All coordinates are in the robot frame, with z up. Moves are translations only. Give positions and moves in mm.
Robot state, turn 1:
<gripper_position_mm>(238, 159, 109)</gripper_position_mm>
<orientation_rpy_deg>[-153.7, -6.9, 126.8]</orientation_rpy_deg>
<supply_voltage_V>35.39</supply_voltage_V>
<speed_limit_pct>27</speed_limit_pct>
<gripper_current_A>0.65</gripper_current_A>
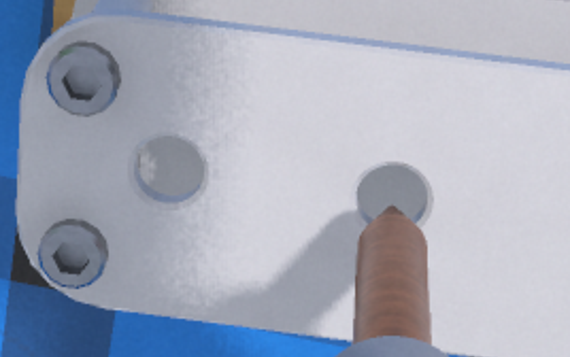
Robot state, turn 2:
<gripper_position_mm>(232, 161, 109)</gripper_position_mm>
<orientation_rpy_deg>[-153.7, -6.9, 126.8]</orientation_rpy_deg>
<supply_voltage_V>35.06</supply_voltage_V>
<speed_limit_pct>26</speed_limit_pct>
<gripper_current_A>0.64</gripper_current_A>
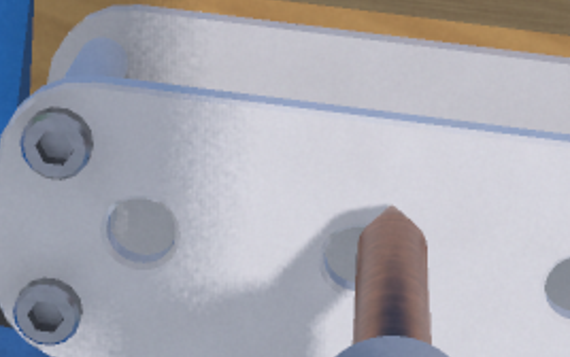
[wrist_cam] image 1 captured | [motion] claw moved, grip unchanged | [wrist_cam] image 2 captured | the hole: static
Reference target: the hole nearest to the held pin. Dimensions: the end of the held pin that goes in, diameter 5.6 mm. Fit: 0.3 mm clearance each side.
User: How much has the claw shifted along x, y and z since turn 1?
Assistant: (-6, 2, 0)
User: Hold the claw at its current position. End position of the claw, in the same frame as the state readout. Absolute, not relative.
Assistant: (232, 161, 109)
